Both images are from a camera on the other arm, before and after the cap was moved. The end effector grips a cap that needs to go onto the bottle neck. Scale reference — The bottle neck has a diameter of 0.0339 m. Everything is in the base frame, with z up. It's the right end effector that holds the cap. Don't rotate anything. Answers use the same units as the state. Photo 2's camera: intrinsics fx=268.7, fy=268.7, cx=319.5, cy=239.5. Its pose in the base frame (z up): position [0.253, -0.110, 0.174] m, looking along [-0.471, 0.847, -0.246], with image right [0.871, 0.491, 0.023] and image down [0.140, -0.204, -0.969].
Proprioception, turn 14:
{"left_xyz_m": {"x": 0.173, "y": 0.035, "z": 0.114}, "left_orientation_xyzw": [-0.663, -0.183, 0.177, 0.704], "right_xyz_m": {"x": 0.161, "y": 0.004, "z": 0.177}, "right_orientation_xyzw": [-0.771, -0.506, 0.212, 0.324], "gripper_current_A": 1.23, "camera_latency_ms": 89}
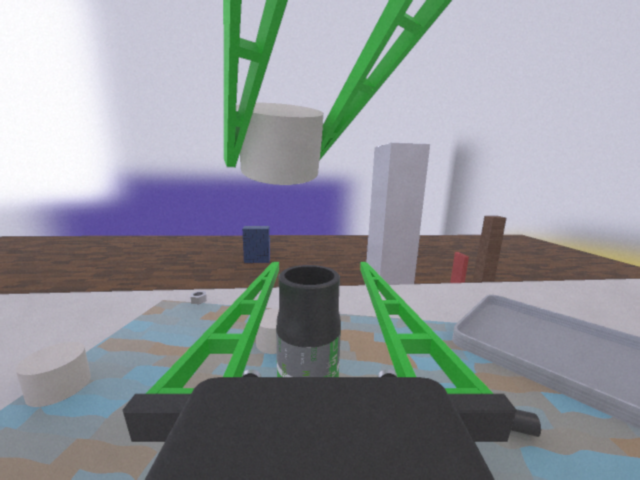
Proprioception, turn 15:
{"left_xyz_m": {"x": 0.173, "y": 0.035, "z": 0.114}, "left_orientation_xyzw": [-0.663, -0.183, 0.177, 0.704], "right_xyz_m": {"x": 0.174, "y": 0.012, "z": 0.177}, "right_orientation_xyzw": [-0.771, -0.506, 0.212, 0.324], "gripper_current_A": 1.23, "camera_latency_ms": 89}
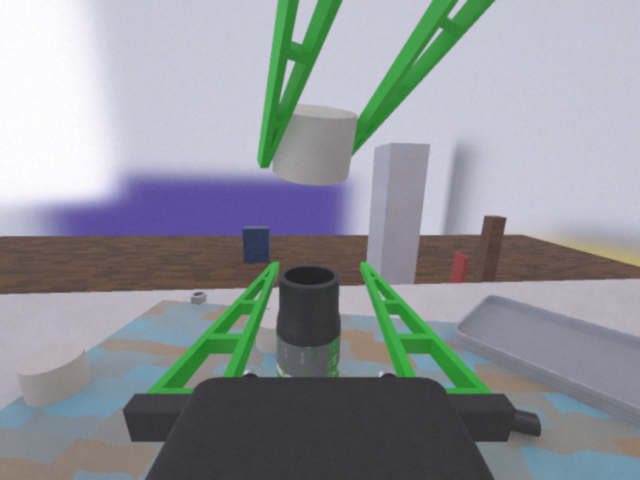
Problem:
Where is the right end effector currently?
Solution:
{"x": 0.174, "y": 0.012, "z": 0.177}
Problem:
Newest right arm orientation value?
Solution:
[-0.771, -0.506, 0.212, 0.324]
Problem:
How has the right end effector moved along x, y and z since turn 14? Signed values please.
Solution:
{"x": 0.013, "y": 0.008, "z": 0.000}
